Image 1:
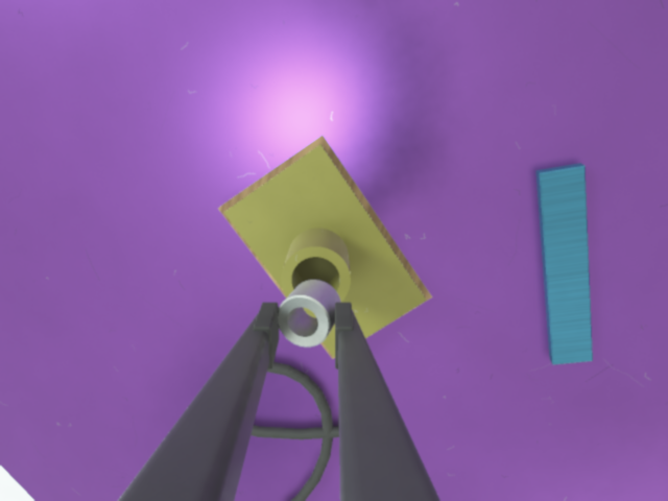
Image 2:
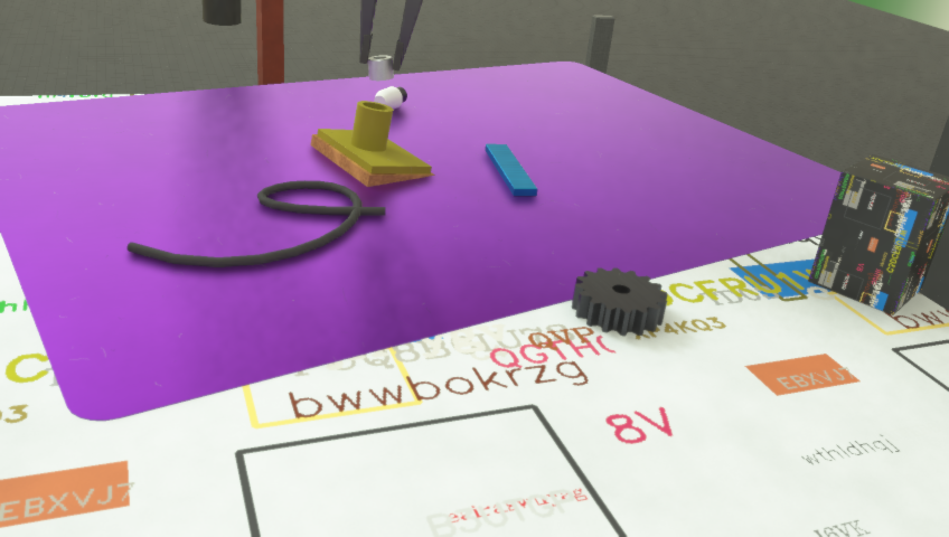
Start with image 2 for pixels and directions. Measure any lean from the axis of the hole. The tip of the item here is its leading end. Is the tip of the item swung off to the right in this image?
Yes.
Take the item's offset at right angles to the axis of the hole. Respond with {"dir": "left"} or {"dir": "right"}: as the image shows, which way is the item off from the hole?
{"dir": "right"}
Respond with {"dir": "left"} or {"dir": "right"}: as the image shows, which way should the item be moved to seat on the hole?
{"dir": "left"}
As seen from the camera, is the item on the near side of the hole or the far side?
near
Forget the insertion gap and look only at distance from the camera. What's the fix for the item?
Move it away from the camera.
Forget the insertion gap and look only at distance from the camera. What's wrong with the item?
Too close to the camera.
